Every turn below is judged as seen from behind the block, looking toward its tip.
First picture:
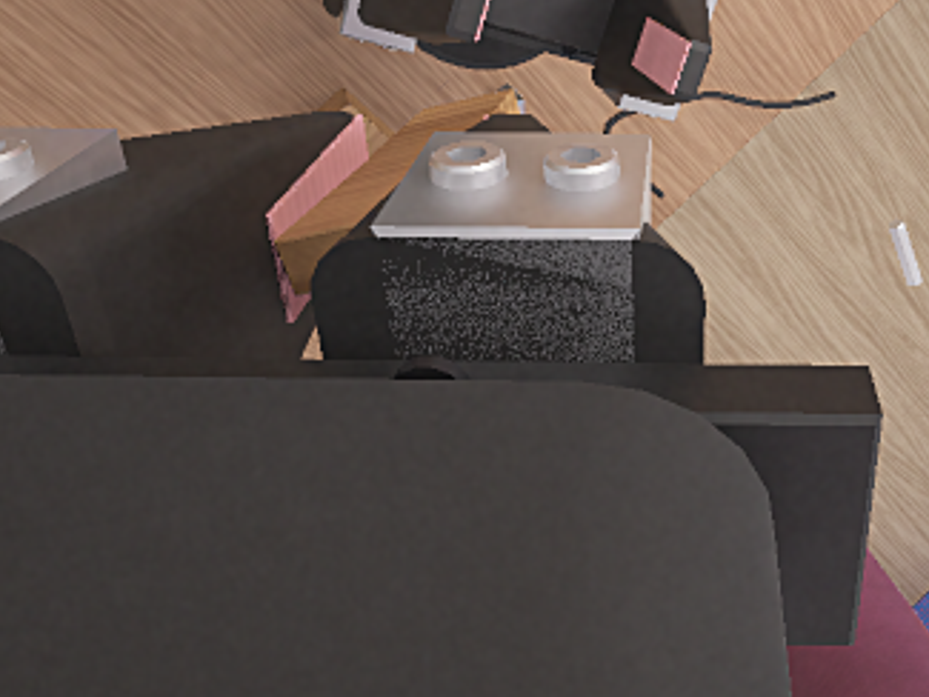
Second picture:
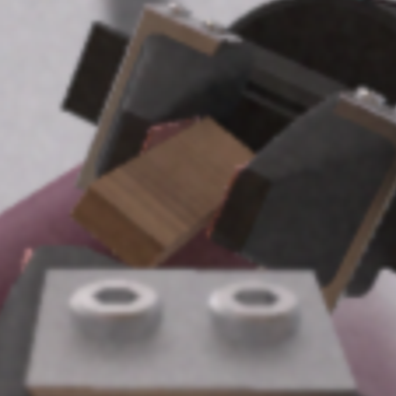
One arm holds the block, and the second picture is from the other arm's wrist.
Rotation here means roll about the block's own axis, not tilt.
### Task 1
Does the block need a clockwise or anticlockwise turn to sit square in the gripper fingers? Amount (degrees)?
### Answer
clockwise, 14°
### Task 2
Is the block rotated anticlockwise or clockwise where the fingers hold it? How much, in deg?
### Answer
anticlockwise, 14°
